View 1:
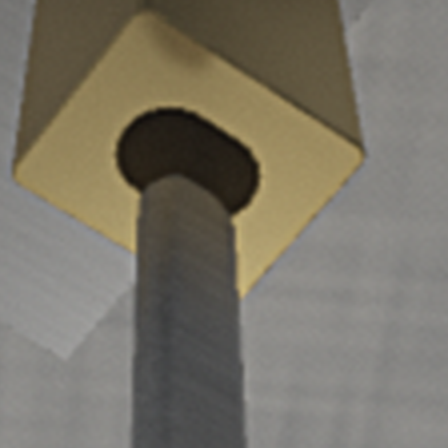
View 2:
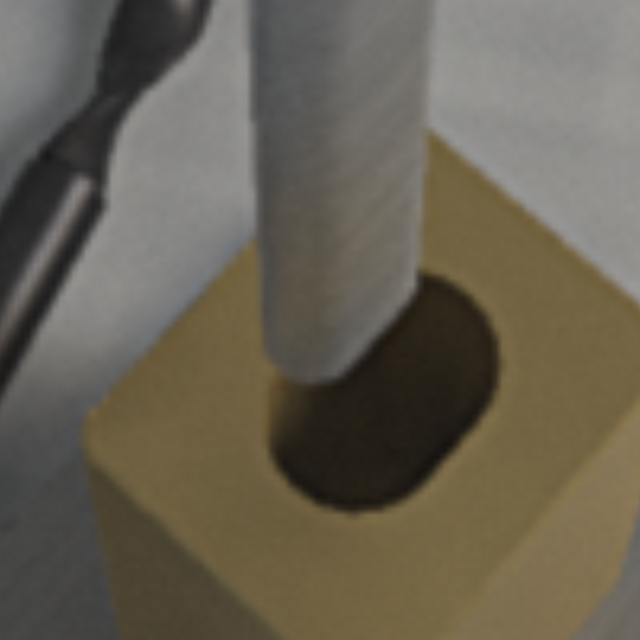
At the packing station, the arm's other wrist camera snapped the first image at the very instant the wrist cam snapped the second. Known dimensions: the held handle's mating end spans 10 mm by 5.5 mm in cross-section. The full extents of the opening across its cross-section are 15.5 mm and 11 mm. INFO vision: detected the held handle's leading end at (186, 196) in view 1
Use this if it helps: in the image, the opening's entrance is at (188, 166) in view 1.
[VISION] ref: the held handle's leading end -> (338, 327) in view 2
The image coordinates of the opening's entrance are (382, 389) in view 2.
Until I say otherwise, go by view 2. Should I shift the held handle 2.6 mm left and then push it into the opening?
Not yet. That move goes the wrong way. Move the held handle 2.6 mm right. Then push it straight in.
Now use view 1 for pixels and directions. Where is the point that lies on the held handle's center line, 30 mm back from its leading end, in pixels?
(188, 378)
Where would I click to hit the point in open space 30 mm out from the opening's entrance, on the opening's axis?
(190, 332)
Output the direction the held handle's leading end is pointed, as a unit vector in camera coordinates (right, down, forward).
[0.00, -0.52, 0.85]
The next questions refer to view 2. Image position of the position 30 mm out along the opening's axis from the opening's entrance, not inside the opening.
(392, 198)
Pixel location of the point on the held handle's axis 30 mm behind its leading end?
(341, 115)
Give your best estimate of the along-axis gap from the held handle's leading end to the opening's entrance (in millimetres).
10.6 mm
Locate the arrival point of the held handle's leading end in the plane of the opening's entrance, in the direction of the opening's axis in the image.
(337, 388)
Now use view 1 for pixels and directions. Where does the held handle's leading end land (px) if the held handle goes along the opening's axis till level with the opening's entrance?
(185, 143)
